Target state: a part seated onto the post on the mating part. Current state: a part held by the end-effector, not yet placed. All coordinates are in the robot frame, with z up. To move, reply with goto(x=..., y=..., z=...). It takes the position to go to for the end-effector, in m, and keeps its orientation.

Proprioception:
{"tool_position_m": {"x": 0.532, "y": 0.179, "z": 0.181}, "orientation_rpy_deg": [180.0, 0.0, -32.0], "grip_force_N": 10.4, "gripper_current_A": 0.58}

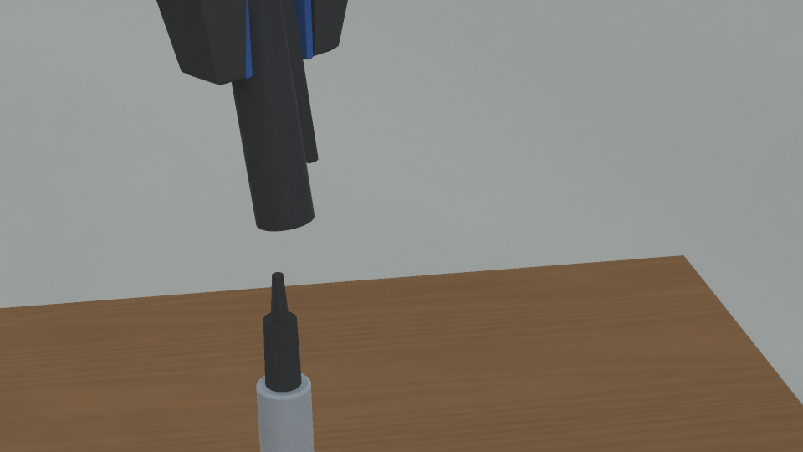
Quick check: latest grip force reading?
10.4 N
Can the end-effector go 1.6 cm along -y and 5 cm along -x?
goto(x=0.482, y=0.163, z=0.181)
